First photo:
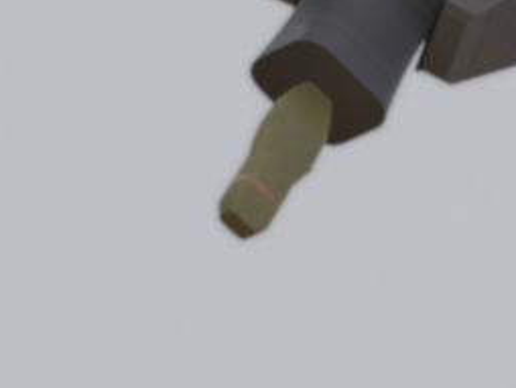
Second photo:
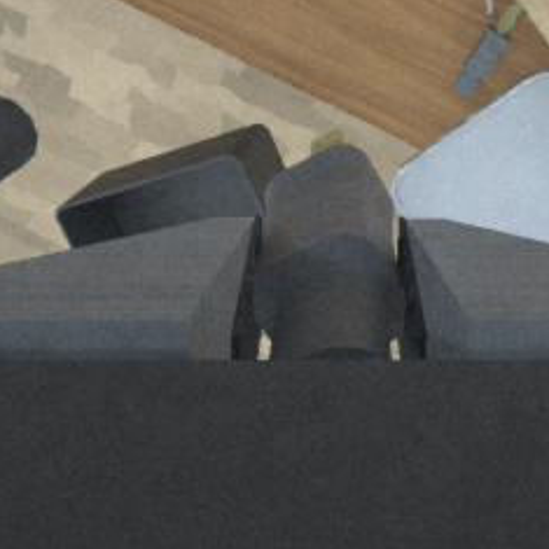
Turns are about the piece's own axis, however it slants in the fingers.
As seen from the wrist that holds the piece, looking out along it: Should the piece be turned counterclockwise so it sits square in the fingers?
no

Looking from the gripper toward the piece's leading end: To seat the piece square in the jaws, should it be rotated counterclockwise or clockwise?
clockwise
